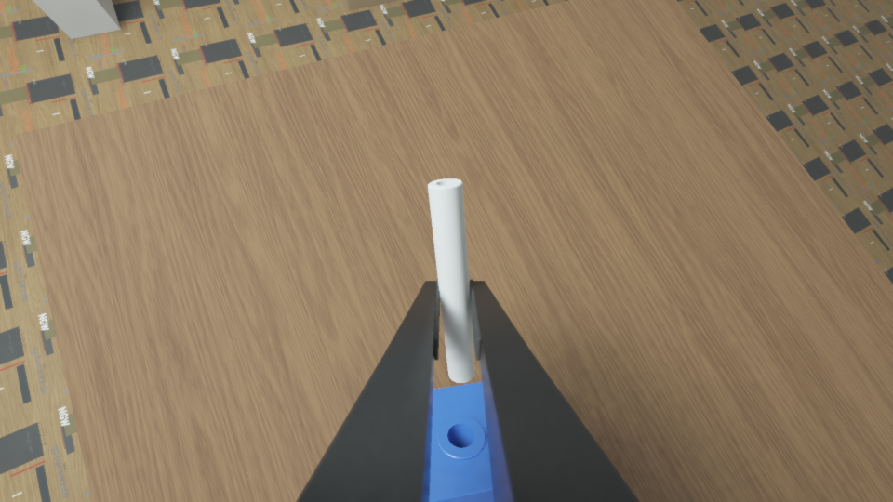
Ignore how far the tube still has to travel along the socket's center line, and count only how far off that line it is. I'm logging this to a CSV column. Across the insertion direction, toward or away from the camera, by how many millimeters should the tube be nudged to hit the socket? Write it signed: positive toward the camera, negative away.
3.8

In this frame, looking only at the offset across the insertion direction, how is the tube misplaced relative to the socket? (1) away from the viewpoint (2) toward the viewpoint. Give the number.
1

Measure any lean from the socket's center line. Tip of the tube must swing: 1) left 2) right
1

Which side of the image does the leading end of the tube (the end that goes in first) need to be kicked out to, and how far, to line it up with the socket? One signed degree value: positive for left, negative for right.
5°

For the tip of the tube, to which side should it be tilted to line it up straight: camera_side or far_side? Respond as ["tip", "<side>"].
["tip", "camera_side"]

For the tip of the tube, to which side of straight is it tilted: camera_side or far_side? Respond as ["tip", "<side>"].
["tip", "far_side"]
